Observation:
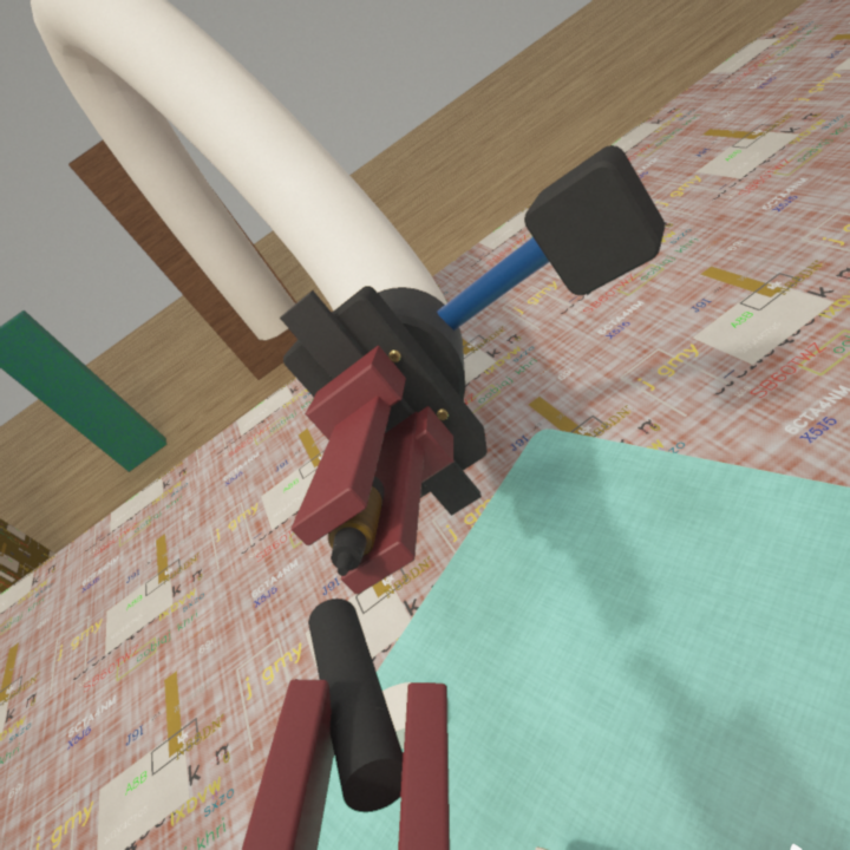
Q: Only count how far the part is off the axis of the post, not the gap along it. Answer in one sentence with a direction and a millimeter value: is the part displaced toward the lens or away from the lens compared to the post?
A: It is displaced 8.2 mm away from the lens.
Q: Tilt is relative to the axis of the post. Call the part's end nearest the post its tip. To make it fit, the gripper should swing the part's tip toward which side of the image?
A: Right
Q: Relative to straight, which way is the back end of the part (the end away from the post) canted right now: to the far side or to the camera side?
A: Camera side
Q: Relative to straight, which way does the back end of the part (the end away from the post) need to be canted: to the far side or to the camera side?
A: Far side
